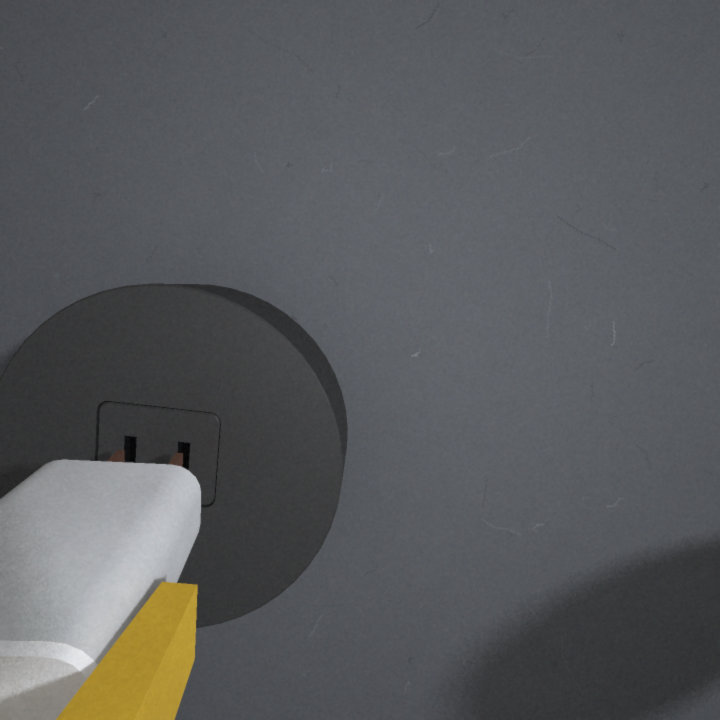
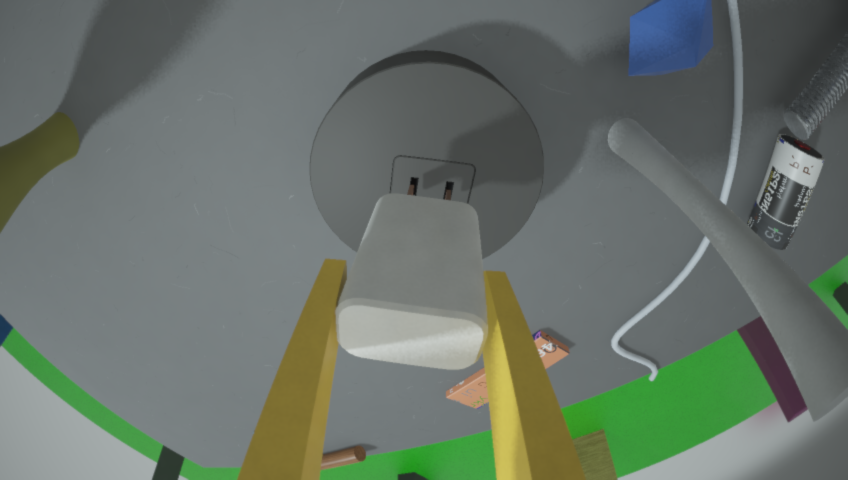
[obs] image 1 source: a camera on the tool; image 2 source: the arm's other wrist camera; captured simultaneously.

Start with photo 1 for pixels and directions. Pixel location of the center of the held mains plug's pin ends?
[150, 463]
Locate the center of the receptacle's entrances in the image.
[156, 454]
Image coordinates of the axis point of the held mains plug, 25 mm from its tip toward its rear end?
[107, 519]
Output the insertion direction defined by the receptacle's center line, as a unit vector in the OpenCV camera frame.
[0.02, -0.14, 0.99]
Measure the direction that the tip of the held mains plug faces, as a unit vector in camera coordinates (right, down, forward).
[-0.08, -0.20, 0.98]
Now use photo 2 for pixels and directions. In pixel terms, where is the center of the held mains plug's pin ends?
[429, 195]
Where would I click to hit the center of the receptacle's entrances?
[431, 188]
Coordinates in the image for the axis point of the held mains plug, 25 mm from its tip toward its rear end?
[424, 232]
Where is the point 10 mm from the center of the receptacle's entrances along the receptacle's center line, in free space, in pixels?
[432, 203]
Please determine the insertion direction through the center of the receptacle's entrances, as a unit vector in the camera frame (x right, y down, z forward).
[0.00, -0.60, 0.80]
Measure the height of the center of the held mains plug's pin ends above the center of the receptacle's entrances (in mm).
5.3
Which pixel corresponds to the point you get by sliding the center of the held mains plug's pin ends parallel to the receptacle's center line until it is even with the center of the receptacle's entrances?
[428, 187]
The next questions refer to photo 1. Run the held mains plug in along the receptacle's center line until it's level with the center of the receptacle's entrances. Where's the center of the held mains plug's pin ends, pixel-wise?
[160, 456]
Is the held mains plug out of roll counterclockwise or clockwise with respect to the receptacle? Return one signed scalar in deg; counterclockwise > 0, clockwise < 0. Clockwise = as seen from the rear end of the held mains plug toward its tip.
+1.6
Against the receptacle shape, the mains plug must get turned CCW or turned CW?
CW
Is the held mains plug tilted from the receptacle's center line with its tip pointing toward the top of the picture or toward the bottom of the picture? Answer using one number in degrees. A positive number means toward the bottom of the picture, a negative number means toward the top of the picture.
-3.7
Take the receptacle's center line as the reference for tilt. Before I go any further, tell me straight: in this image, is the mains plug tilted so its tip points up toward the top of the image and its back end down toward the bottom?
Yes
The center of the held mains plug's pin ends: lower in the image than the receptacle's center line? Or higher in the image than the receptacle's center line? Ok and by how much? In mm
0.4 mm lower
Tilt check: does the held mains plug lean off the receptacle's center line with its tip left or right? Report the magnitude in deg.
5.4 degrees left
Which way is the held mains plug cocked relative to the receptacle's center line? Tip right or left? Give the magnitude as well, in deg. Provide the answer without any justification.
5.4 degrees left
